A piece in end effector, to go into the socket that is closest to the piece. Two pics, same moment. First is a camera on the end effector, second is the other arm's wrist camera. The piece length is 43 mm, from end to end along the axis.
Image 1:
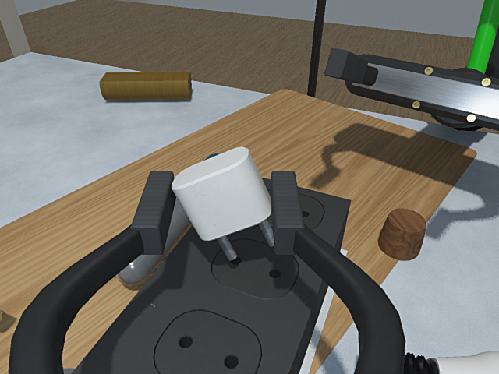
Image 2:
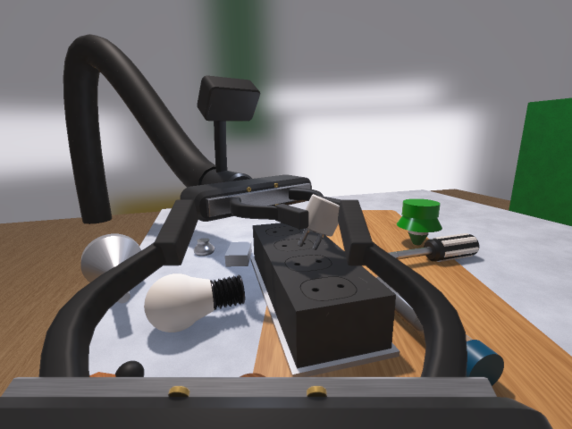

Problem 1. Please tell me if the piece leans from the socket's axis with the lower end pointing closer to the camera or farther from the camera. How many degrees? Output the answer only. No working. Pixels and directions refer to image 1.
closer, 11°

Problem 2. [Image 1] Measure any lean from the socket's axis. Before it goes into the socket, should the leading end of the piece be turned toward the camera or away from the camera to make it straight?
away

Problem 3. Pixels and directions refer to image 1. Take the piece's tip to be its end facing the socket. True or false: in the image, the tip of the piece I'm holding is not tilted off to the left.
True

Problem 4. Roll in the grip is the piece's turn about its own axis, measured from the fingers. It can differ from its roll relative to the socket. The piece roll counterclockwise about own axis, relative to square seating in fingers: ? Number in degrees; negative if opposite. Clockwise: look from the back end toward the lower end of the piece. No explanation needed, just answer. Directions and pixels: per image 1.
-3

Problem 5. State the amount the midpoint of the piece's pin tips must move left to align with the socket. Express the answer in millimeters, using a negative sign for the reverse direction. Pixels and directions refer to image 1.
-0.9

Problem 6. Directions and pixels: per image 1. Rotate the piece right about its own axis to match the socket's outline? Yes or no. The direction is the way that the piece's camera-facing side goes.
no

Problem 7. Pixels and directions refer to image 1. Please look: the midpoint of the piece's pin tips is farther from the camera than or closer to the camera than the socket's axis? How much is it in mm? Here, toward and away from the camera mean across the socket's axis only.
closer, 2.4 mm

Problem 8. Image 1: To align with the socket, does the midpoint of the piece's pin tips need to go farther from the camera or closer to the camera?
farther
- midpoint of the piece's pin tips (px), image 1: (253, 251)
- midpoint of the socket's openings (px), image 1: (255, 266)
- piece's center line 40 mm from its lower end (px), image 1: (211, 172)
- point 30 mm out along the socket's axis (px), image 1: (256, 216)
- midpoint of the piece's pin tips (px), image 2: (307, 247)
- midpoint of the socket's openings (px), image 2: (308, 262)
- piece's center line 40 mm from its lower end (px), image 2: (327, 204)
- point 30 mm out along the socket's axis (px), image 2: (308, 228)
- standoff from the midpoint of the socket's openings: 12.6 mm
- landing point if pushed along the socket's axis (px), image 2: (307, 261)
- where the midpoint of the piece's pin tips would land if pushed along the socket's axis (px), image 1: (253, 270)
